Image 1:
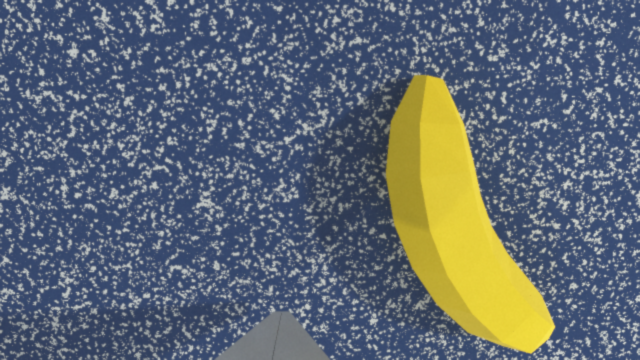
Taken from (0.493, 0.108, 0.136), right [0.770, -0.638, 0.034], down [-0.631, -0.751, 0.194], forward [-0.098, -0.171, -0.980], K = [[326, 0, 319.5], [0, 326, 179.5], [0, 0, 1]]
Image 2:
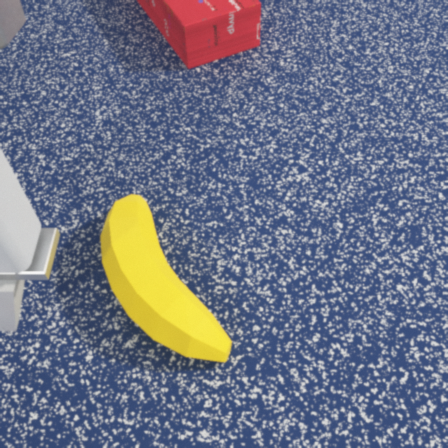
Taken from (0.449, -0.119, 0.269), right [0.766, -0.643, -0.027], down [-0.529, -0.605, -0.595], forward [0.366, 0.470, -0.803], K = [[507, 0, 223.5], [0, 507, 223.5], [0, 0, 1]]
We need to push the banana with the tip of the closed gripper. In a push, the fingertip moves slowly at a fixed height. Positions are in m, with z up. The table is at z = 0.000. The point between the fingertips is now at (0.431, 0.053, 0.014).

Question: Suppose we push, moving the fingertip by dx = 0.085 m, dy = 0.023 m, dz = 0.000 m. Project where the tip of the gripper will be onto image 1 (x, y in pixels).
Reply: (412, 141)

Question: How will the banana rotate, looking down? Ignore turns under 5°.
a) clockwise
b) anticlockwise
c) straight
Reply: a
